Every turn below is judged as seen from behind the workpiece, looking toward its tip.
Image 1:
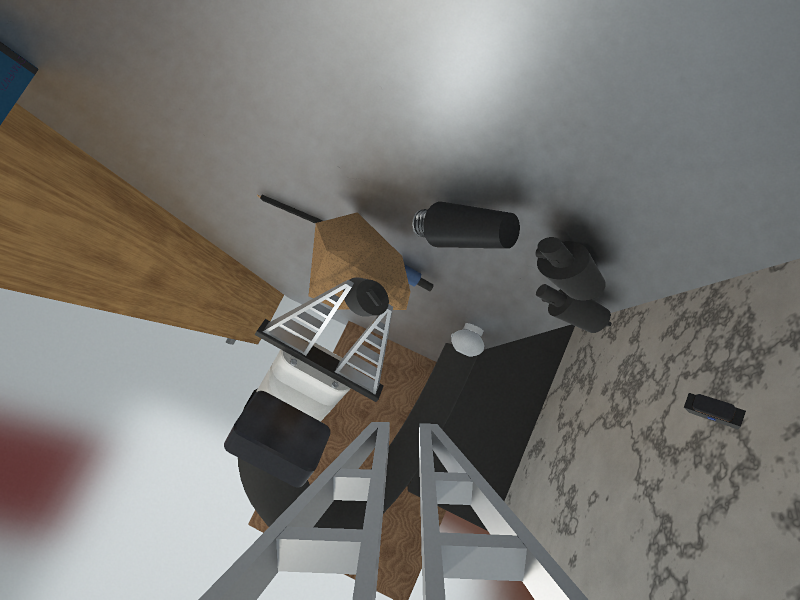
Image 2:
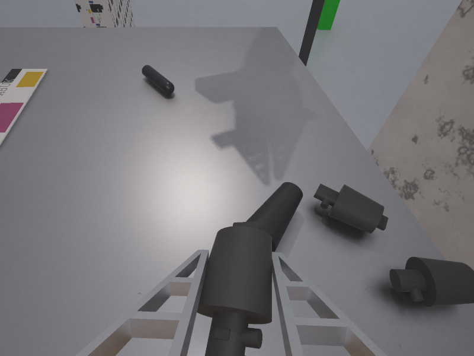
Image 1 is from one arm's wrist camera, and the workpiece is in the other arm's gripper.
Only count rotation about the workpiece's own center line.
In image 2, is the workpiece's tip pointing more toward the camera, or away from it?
away

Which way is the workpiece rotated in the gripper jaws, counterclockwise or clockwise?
counterclockwise

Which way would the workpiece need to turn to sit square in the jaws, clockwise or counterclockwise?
clockwise
